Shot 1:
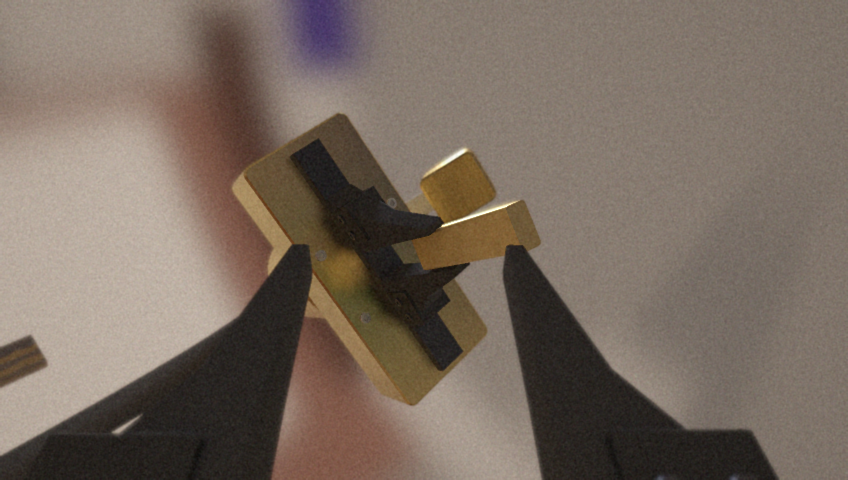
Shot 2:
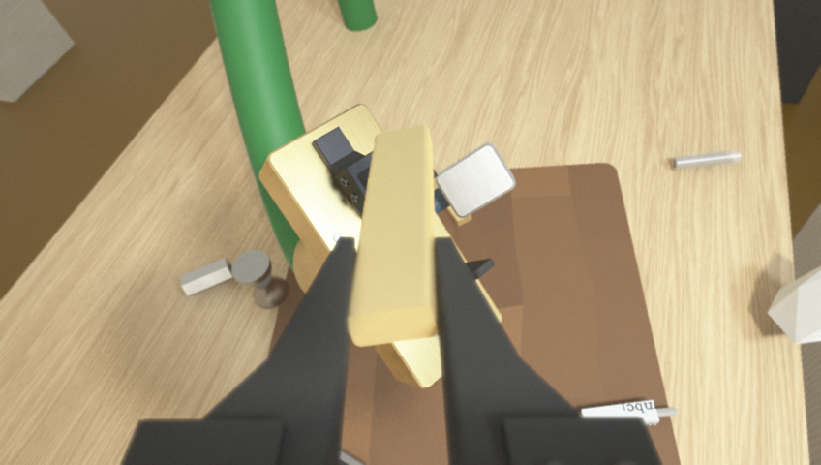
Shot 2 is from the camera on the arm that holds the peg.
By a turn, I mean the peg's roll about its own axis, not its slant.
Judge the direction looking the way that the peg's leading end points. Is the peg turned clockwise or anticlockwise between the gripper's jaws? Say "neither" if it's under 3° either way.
Anticlockwise
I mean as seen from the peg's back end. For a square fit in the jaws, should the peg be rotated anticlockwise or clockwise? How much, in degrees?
13° clockwise
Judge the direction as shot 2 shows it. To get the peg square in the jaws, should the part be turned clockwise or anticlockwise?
Clockwise
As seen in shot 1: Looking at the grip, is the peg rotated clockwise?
Yes
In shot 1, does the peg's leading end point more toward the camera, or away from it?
Toward
